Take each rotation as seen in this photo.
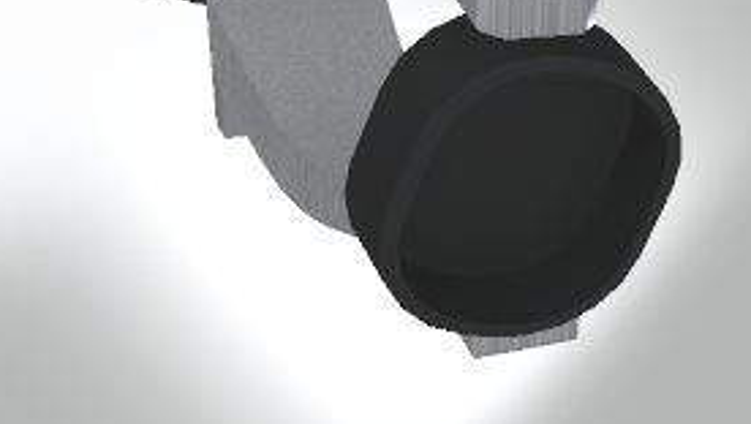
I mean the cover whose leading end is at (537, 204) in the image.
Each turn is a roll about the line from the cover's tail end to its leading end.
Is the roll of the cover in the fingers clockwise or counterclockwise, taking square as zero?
Clockwise
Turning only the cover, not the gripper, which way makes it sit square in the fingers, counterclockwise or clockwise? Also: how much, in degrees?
20° counterclockwise
